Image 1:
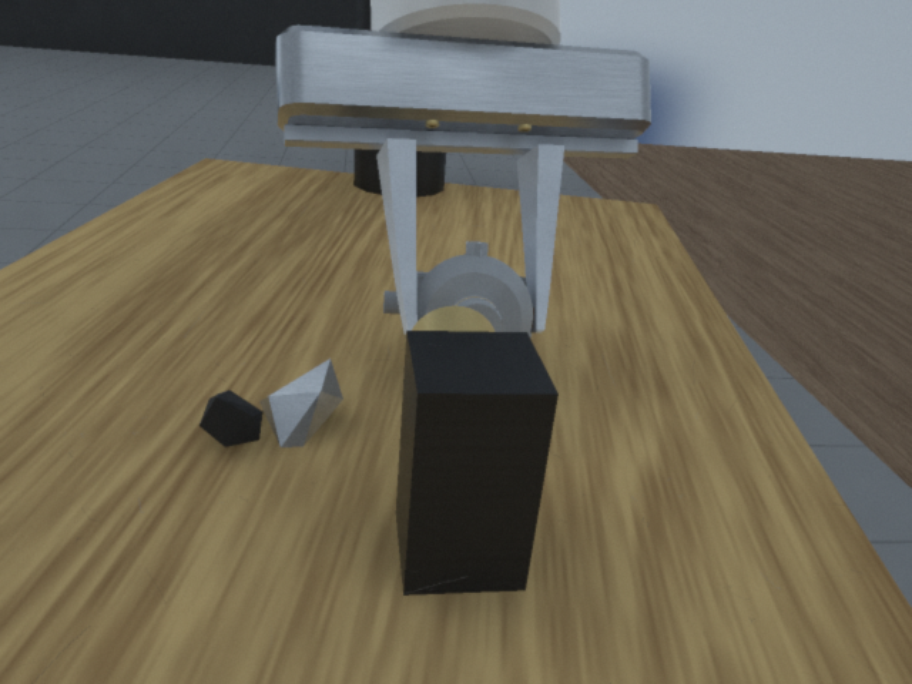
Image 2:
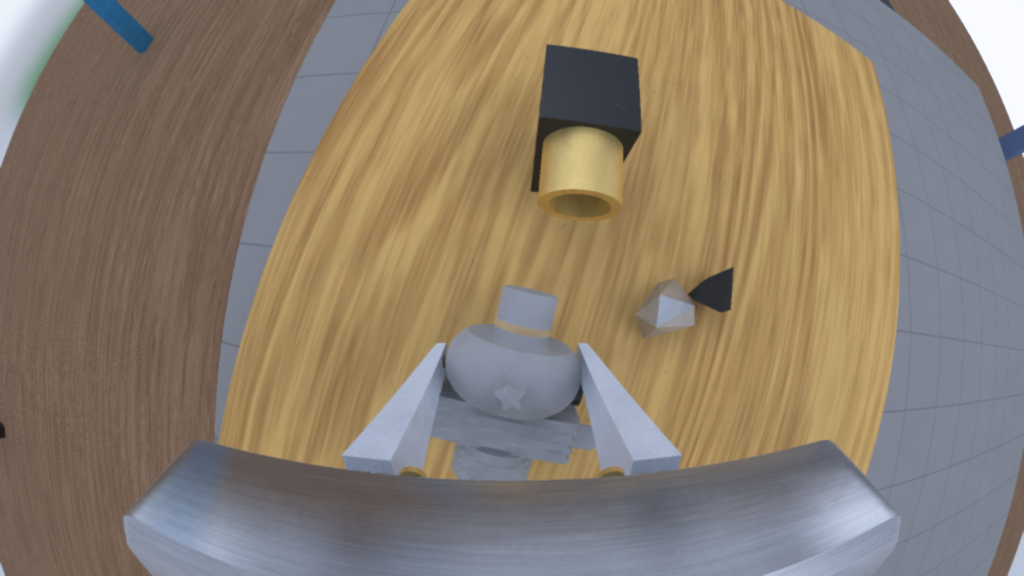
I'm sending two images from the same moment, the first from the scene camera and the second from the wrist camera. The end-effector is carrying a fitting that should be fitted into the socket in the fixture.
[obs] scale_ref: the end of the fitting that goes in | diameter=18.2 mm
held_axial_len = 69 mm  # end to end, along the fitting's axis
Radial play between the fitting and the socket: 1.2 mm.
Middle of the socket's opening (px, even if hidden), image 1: [452, 347]
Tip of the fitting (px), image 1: [477, 329]
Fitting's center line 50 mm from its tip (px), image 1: [468, 304]
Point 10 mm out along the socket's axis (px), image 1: [447, 333]
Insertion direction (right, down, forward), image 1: [0.13, 0.45, -0.88]
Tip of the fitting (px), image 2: [530, 291]
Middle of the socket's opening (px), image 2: [579, 206]
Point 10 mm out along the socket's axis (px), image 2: [577, 236]
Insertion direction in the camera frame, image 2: [0.11, -0.98, 0.15]
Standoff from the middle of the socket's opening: 28.0 mm
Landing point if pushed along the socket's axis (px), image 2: [539, 209]
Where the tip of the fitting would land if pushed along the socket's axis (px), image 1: [491, 368]

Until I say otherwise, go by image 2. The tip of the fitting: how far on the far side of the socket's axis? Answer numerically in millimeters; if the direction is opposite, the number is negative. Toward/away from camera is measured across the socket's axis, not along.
+5.7

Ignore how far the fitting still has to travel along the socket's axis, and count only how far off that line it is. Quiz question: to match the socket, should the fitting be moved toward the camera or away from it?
Toward it

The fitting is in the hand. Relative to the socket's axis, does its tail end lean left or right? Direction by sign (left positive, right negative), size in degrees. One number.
+7

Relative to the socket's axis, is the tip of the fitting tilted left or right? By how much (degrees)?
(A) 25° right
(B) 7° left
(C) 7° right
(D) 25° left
C

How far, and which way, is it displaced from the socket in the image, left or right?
13.3 mm left

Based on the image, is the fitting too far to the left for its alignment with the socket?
Yes

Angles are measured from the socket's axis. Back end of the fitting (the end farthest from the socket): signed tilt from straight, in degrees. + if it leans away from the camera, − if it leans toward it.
13°
